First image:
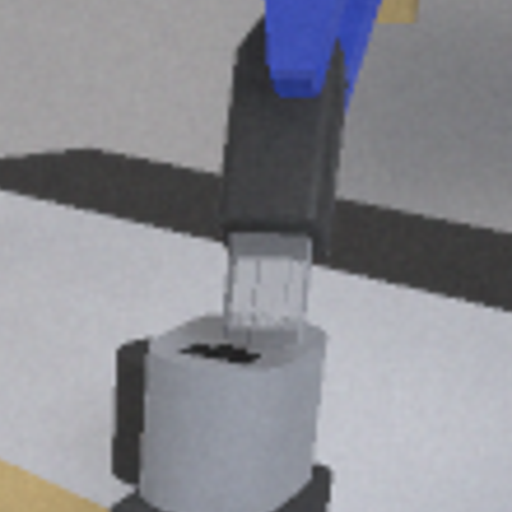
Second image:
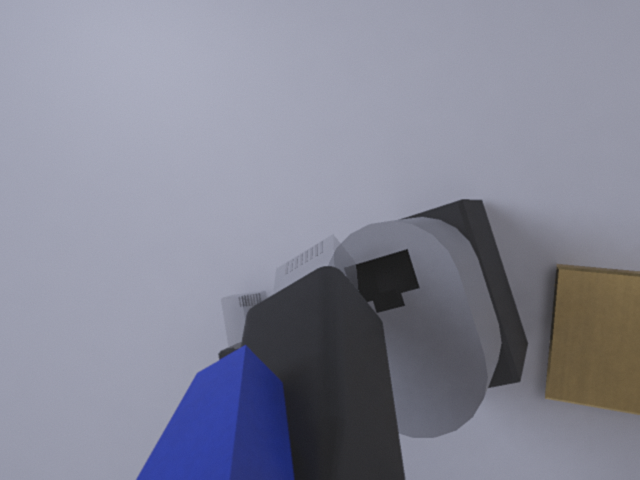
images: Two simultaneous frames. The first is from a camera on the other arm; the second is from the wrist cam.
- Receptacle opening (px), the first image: (220, 353)
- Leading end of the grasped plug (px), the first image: (261, 336)
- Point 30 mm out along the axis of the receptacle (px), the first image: (237, 154)
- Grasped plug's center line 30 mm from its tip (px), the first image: (283, 146)
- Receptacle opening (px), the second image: (381, 277)
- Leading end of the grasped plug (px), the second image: (315, 264)
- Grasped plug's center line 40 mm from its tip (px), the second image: (312, 463)
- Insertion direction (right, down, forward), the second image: [0.39, -0.06, 0.92]
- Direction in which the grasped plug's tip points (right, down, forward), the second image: [0.01, -0.50, 0.87]
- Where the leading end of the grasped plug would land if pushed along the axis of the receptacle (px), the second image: (327, 261)
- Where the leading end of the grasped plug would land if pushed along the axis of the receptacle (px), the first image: (258, 371)
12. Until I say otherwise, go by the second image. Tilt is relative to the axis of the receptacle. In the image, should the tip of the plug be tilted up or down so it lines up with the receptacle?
down
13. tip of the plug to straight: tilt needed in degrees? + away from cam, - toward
-11.1°
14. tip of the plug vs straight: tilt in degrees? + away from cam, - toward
+11.1°
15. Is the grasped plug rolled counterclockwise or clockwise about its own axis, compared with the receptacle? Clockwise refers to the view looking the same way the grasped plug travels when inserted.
Counterclockwise
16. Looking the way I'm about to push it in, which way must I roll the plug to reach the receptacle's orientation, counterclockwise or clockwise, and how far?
Clockwise, 11.8°.
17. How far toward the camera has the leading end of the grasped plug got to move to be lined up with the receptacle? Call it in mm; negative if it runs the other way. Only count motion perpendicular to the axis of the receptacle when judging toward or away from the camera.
8
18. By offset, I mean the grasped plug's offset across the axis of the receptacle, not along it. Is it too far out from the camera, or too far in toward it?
Too far out from the camera, 8 mm.
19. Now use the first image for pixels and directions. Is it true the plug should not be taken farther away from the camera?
No
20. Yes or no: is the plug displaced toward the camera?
Yes
